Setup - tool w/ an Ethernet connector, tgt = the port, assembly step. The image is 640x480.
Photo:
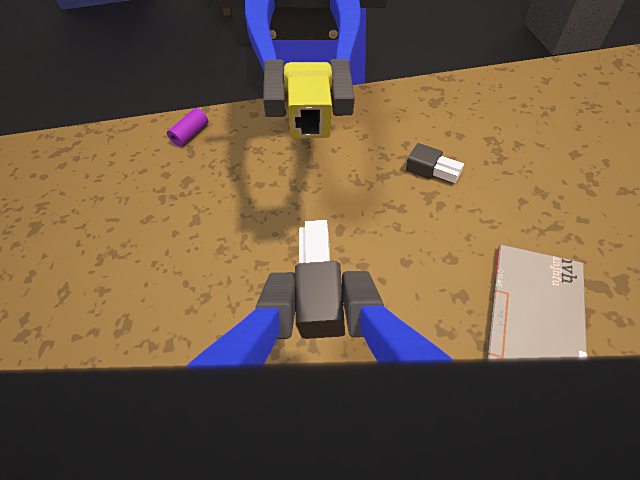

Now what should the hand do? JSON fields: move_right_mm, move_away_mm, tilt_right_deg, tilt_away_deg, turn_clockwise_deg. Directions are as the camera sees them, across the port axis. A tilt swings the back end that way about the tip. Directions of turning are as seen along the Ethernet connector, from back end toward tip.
{"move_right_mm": 0.0, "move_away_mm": 0.1, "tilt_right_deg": 1, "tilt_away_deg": 0, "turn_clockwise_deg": 6}
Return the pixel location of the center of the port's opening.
[310, 122]
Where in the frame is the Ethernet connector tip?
[317, 230]
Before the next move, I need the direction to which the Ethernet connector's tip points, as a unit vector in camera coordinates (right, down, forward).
[-0.05, -0.87, 0.50]
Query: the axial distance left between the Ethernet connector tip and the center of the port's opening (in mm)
49.0
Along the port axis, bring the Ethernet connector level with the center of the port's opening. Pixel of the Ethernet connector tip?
[310, 121]
